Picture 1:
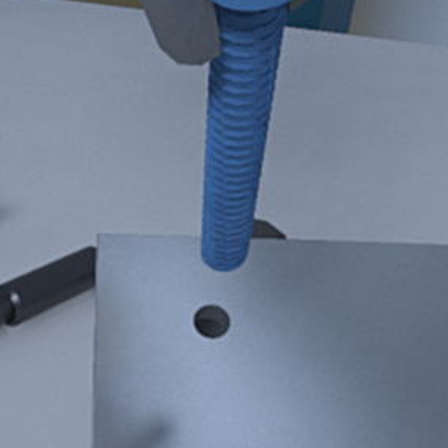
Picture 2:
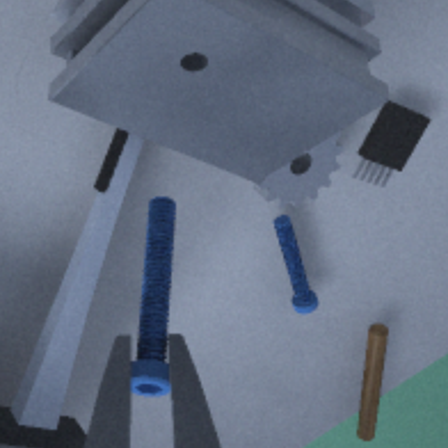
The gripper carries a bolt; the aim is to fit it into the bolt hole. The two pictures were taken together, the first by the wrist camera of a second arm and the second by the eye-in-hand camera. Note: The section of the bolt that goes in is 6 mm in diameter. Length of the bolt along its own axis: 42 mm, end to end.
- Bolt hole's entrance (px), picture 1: [211, 321]
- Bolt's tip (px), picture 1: [224, 252]
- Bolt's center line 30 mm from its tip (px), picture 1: [244, 50]
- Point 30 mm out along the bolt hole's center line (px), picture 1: [249, 217]
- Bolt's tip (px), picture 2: [162, 203]
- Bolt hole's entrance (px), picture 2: [194, 62]
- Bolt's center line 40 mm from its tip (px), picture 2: [149, 378]
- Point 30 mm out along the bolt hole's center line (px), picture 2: [200, 174]
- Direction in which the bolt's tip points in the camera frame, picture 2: [0.07, -0.86, 0.51]
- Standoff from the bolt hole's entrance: 3.5 cm
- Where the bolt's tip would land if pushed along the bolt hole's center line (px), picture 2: [158, 74]
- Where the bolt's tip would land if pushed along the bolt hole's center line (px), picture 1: [187, 364]
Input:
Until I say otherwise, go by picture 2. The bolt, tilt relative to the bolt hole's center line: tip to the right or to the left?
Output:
Right
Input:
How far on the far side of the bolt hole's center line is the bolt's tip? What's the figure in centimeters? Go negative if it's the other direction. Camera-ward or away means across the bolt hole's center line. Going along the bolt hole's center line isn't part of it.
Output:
0.3
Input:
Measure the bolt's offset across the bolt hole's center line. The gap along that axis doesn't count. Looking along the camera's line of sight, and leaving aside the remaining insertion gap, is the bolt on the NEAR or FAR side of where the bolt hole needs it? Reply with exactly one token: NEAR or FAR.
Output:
FAR
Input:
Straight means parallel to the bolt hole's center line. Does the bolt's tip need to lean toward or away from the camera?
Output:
It needs to lean toward the camera.
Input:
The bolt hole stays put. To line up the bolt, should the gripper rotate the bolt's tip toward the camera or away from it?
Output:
Rotate the tip 5° toward the camera.
